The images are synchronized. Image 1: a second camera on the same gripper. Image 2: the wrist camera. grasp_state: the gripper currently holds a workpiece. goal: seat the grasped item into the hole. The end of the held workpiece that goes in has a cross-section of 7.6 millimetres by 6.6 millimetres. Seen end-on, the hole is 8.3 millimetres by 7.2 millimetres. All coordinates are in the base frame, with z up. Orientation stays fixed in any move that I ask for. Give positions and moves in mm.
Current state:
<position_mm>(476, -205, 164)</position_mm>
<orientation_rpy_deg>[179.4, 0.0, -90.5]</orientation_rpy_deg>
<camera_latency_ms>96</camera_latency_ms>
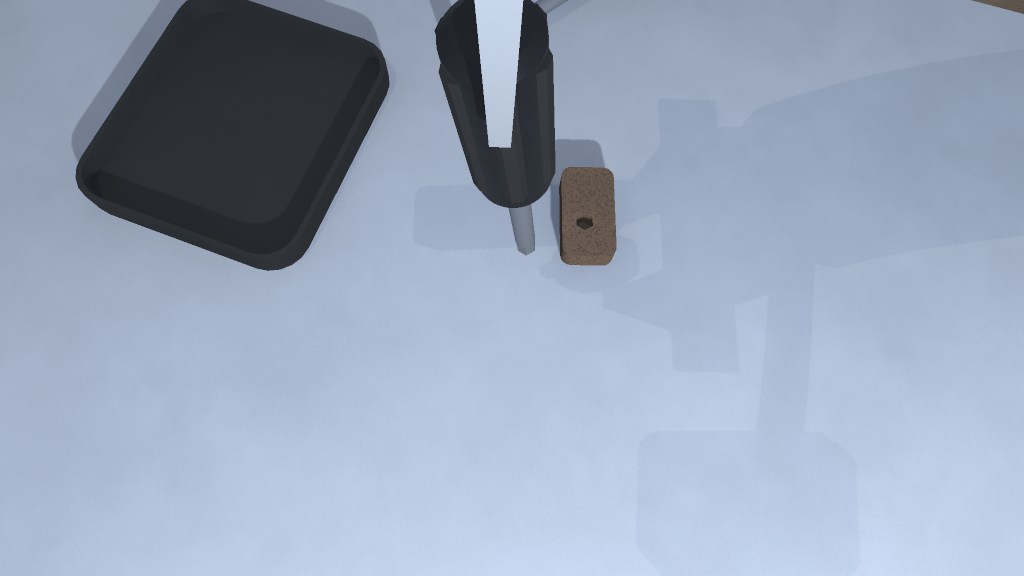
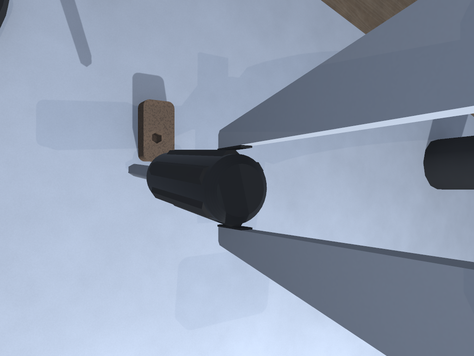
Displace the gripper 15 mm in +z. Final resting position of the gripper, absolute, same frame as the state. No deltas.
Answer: (476, -205, 179)
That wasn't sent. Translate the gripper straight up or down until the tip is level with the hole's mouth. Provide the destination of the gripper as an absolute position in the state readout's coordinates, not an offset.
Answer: (476, -205, 135)
